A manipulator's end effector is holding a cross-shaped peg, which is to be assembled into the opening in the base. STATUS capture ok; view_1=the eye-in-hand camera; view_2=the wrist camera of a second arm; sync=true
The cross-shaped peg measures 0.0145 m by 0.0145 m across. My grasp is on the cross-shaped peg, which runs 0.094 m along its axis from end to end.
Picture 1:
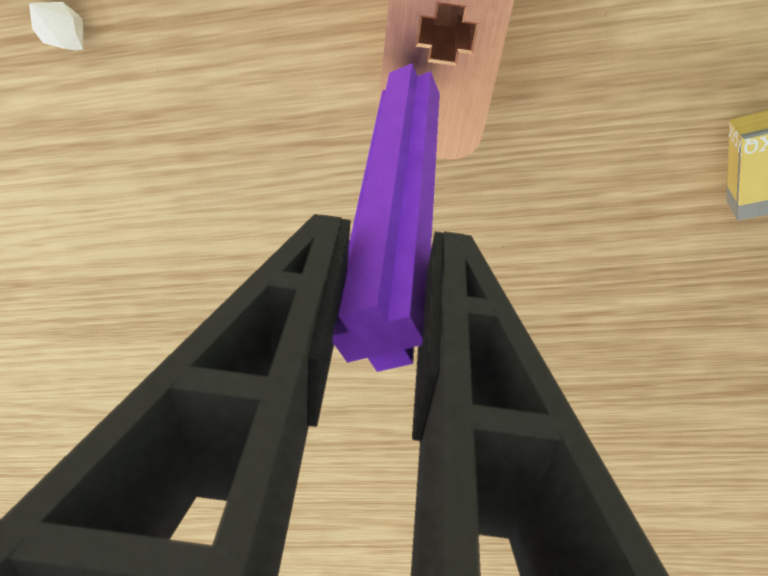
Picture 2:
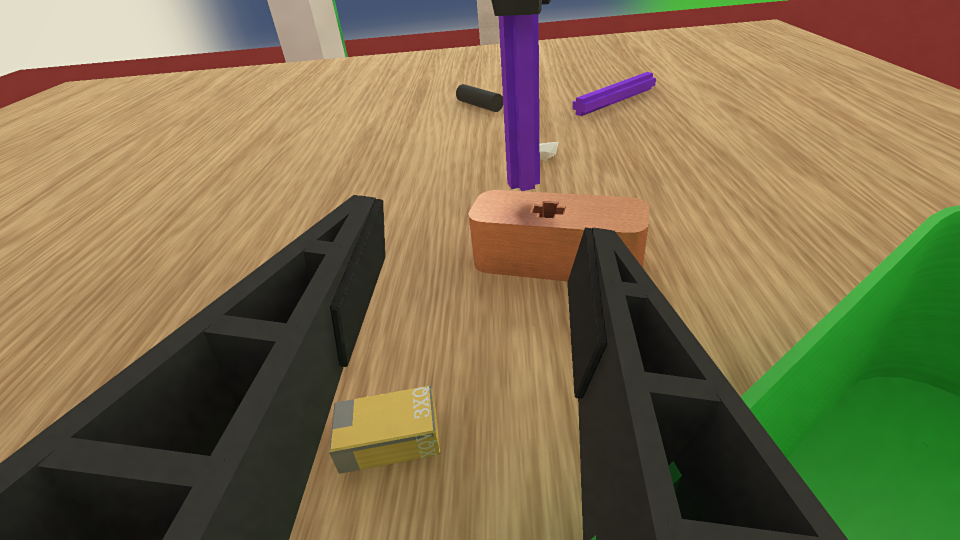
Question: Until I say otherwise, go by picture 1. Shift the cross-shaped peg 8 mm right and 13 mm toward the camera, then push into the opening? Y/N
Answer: No. Roll the cross-shaped peg 30.3 degrees clockwise, as seen from its back end. Then make that move, and push it straight in.
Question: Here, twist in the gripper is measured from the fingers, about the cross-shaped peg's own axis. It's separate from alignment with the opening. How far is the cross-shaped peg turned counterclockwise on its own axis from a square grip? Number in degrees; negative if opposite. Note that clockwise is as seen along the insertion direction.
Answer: +30.3
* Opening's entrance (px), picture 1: [446, 34]
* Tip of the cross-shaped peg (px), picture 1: [410, 91]
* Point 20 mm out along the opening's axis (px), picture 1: [445, 64]
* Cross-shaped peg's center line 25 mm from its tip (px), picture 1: [404, 135]
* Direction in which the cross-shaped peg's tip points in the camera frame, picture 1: [0.09, -0.68, 0.73]
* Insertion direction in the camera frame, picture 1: [0.09, -0.68, 0.73]
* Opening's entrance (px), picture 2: [548, 209]
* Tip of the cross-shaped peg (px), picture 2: [523, 183]
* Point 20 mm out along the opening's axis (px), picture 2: [548, 170]
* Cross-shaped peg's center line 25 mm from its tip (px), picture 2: [522, 134]
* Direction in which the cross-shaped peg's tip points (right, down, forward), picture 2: [0.08, 0.80, 0.59]
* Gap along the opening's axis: 9 mm
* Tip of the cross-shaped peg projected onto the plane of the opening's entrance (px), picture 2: [524, 200]
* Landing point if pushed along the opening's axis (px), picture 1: [412, 78]
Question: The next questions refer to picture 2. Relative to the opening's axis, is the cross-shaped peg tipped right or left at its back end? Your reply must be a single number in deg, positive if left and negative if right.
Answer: -0.3
